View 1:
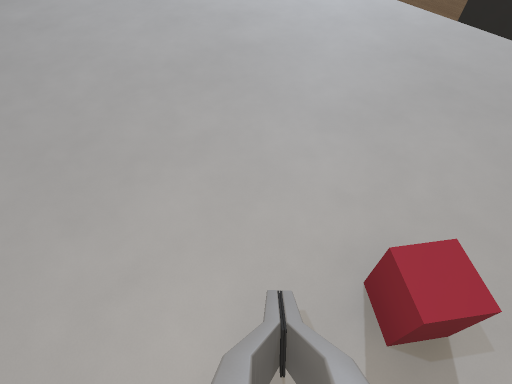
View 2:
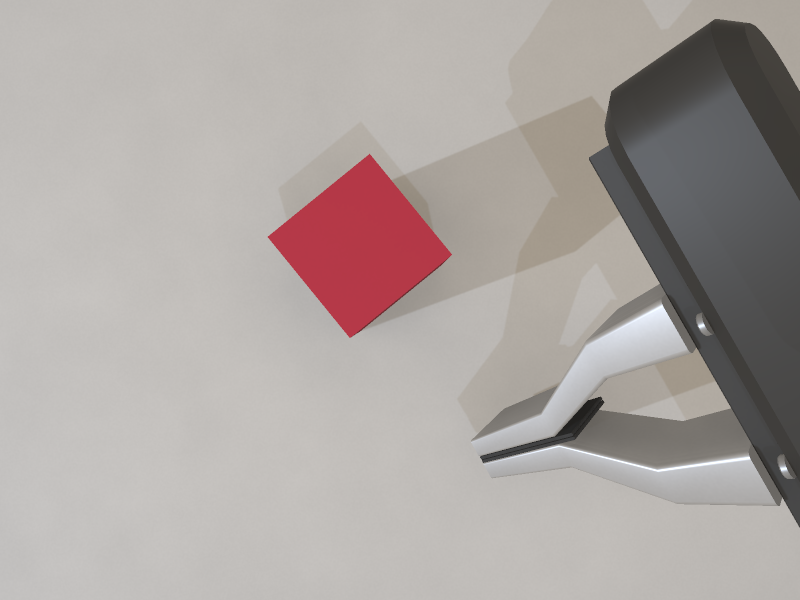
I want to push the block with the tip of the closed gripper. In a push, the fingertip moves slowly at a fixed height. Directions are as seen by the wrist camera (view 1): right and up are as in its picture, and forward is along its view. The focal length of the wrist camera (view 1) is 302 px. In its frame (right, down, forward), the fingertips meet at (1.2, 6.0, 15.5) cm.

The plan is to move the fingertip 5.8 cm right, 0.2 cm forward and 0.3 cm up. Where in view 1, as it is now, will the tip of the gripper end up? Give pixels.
(390, 302)

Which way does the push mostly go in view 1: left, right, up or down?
right

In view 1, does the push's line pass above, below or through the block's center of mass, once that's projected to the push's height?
Through it

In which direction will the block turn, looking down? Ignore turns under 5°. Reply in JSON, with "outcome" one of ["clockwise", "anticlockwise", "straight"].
{"outcome": "straight"}

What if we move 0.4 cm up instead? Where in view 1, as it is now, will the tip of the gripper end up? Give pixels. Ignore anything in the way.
(279, 302)

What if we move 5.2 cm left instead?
(177, 309)

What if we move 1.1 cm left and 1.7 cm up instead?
(256, 277)
